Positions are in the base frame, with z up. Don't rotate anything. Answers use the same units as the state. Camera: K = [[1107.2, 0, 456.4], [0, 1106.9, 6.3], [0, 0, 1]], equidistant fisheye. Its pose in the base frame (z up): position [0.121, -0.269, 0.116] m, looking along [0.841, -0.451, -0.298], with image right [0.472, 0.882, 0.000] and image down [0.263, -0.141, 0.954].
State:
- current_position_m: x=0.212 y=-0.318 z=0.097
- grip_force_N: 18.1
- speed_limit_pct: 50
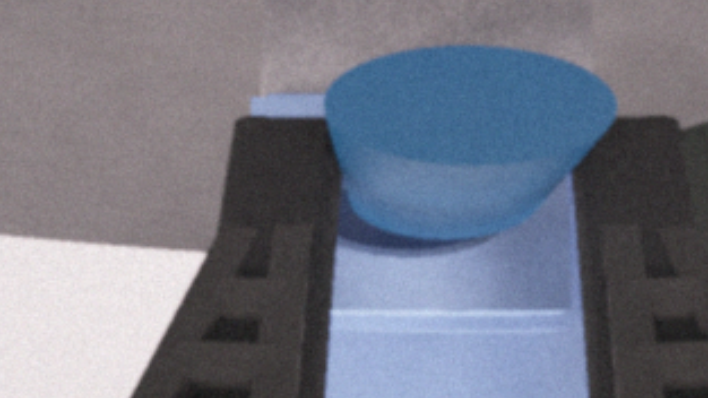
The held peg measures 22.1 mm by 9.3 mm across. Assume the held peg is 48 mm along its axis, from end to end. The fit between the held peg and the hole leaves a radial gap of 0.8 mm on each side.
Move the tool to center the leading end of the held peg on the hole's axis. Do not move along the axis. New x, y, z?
x=0.210 y=-0.322 z=0.097
